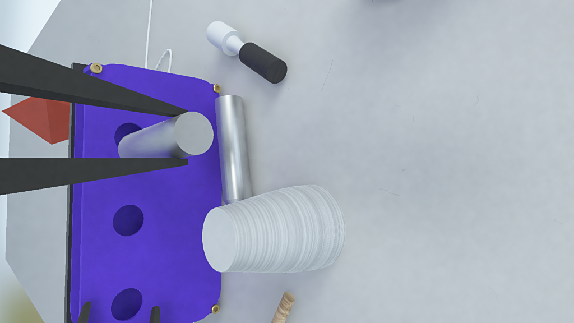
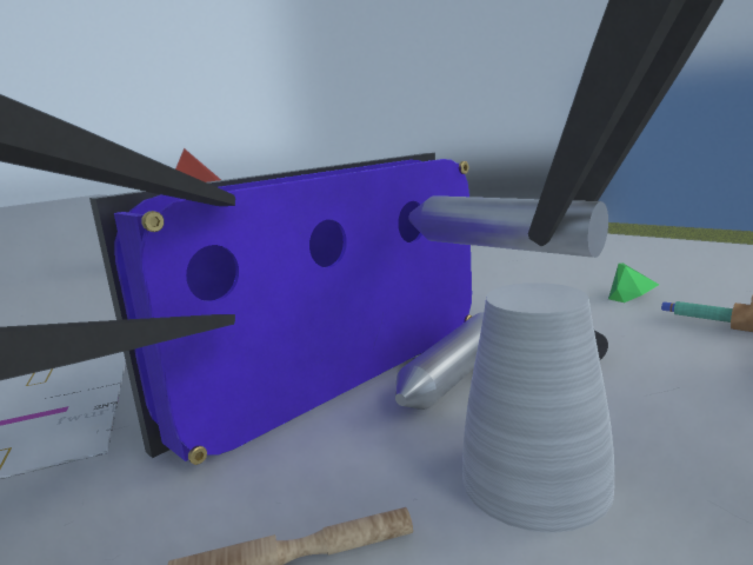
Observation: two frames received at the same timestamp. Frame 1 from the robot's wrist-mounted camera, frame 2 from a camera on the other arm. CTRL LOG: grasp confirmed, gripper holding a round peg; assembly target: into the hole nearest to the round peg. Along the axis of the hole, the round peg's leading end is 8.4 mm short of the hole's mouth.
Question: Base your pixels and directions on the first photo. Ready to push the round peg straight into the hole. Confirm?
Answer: Not yet. Tilt the round peg's tail end 4° toward the bottom of the picture, pivoting on its tip. Move the round peg 8.2 mm toward the top of the picture and 6.0 mm to the far side. Then guide it straight in.
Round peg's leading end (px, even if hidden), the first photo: [128, 152]
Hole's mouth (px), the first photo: [130, 138]
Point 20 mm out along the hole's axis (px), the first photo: [143, 135]
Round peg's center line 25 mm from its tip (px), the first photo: [144, 147]
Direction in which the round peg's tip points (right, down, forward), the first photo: [-0.67, 0.10, 0.73]
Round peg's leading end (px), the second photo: [412, 217]
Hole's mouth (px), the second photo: [412, 222]
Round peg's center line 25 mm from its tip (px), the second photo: [461, 220]
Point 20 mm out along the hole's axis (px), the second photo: [446, 224]
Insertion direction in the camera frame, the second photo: [-0.71, -0.14, 0.69]
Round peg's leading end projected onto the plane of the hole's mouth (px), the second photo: [398, 216]
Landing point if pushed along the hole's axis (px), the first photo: [123, 152]
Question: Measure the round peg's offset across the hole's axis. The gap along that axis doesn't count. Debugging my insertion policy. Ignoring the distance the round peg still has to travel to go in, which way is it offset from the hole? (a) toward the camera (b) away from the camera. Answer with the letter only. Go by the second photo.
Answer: a
